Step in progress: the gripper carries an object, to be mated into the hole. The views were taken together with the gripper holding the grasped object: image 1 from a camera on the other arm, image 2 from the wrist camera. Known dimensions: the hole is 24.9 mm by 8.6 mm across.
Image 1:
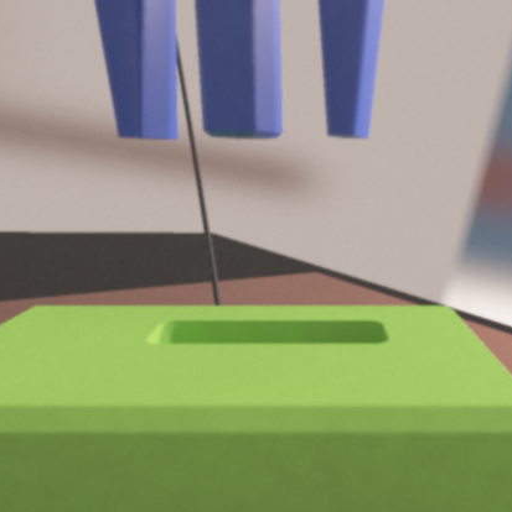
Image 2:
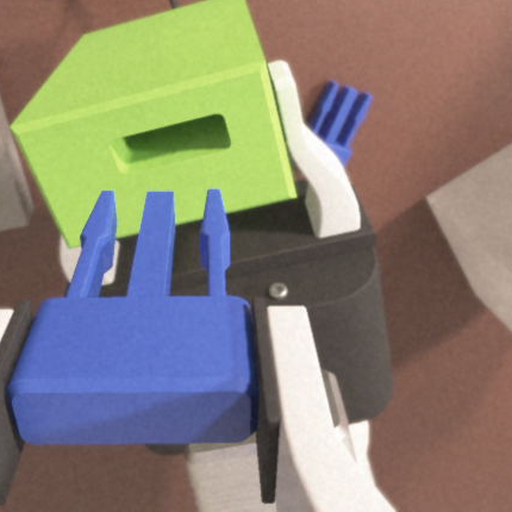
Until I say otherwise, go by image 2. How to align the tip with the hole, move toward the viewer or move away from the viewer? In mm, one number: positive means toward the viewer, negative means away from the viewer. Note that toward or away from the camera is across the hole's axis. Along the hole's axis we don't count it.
3.5
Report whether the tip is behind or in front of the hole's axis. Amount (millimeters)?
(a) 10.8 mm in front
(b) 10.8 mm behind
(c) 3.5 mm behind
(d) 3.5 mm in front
c
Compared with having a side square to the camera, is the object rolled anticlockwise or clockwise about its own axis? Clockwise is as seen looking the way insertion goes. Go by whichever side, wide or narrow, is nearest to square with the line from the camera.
Anticlockwise
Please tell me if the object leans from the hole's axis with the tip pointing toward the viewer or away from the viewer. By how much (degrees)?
0°
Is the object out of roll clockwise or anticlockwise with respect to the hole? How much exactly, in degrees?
Clockwise, 14°
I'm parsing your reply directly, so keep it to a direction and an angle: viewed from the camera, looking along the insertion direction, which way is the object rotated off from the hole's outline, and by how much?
clockwise 14°
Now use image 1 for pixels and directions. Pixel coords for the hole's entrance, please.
(270, 331)
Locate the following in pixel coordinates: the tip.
(245, 138)
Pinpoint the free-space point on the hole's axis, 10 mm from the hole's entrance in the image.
(267, 236)
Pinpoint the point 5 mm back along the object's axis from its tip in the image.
(242, 75)
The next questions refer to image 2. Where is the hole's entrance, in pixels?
(170, 144)
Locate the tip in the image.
(161, 207)
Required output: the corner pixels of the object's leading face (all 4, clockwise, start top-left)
(100, 190), (220, 188), (220, 223), (104, 225)
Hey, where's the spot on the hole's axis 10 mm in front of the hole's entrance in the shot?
(167, 167)
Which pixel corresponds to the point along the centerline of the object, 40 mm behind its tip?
(136, 395)
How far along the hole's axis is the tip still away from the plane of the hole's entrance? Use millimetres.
19.1 mm
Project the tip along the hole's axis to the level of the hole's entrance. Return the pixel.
(168, 159)
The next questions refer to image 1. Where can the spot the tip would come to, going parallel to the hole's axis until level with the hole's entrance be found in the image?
(253, 340)
